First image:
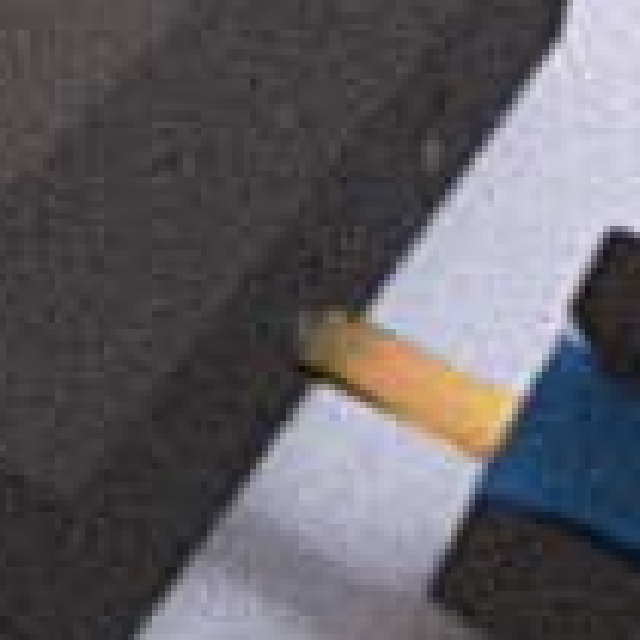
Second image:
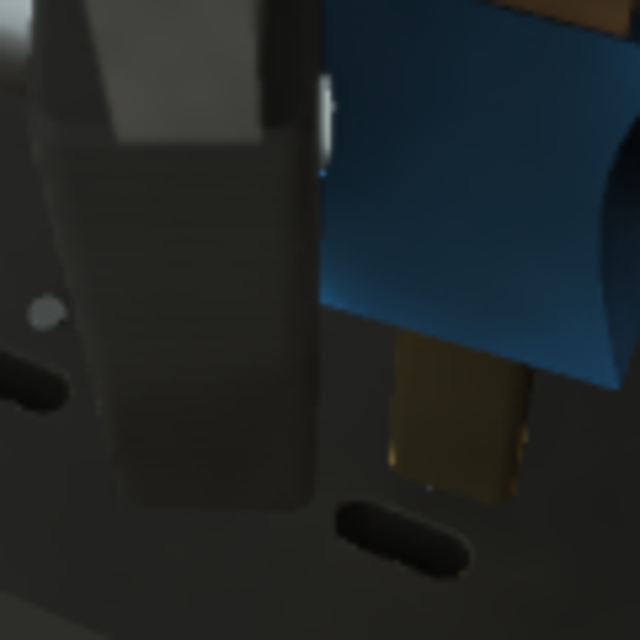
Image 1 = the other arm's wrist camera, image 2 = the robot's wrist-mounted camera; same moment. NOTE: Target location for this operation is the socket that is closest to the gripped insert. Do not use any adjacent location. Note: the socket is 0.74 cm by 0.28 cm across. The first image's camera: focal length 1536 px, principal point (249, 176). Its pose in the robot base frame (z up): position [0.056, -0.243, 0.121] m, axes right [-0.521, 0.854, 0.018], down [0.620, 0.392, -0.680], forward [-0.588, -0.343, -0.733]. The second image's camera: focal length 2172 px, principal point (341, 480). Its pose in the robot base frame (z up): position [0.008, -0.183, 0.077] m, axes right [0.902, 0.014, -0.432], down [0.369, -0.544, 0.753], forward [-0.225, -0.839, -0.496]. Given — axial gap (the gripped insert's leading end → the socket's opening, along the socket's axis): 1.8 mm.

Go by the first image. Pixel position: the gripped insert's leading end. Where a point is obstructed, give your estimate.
(313, 336)
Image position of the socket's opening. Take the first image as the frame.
(303, 291)
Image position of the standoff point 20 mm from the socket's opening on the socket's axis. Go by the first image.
(529, 400)
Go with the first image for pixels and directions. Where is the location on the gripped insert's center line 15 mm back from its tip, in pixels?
(478, 418)
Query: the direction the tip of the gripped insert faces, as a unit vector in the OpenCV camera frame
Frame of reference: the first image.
[-0.85, -0.39, 0.34]
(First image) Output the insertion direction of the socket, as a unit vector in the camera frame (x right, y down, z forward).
[-0.85, -0.39, 0.34]
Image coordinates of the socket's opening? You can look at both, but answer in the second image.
(402, 537)
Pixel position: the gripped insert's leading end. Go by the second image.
(453, 475)
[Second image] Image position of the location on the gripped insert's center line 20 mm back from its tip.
(479, 224)
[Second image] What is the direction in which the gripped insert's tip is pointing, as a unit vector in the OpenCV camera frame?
[-0.01, 0.54, 0.84]
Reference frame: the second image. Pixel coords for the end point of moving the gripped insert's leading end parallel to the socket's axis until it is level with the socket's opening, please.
(451, 493)
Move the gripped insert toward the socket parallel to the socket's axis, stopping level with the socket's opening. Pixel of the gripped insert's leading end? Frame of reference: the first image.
(294, 327)
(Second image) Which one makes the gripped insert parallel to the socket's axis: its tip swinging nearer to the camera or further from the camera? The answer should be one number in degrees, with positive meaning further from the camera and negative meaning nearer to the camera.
0
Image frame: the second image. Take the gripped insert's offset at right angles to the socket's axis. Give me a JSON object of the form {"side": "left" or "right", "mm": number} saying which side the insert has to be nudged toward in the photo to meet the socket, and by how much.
{"side": "left", "mm": 2}
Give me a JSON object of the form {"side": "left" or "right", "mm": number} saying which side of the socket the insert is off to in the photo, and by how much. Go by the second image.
{"side": "right", "mm": 2}
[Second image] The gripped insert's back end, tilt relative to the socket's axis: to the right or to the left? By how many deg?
0°
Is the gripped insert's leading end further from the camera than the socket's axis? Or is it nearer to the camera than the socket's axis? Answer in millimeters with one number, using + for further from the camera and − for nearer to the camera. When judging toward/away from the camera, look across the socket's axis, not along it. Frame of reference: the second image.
3
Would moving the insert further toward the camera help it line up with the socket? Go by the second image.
Yes
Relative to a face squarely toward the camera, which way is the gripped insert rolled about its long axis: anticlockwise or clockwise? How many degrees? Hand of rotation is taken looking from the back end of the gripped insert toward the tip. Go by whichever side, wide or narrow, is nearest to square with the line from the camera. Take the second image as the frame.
Clockwise, 13°
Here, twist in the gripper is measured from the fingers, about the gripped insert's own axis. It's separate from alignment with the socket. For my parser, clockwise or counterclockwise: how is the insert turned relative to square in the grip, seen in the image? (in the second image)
clockwise
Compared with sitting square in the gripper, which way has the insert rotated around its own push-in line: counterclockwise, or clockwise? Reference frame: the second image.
It has rotated clockwise, by 19 degrees.
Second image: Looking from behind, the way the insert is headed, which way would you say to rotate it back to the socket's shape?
Clockwise.
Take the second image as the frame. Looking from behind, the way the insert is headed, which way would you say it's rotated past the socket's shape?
Counterclockwise.
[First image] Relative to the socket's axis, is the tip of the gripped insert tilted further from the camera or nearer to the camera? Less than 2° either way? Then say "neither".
neither
